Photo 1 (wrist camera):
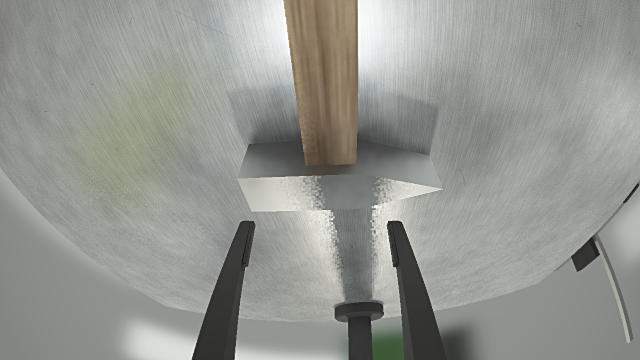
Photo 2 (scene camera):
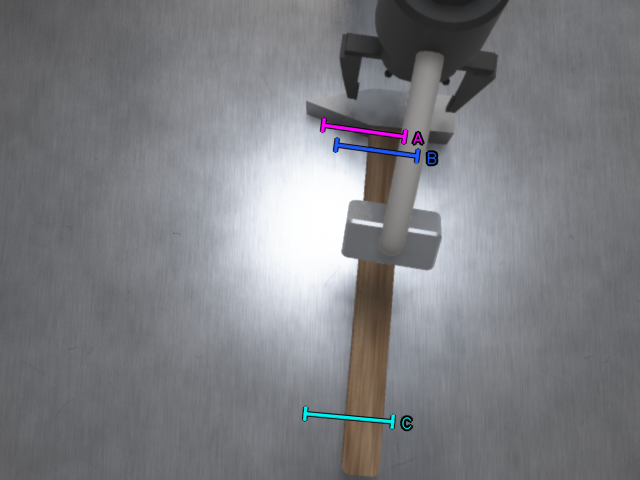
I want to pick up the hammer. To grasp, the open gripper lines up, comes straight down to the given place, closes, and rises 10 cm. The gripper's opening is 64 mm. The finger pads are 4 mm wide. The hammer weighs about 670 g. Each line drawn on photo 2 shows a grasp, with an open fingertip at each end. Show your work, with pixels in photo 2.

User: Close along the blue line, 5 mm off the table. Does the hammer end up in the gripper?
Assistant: Open fingertips: [336, 145] and [417, 156]
Way in: clear.
The fingers overlap it by 17 mm from their tips.
Width at the pads: 25 mm
Once gripped, the pads press on it head-on.
Weight: about 670 g
Center of mass: [390, 138], 9 mm horizontally from the middle of where it's gripped
The pads can hold that.
Answer: Yes.
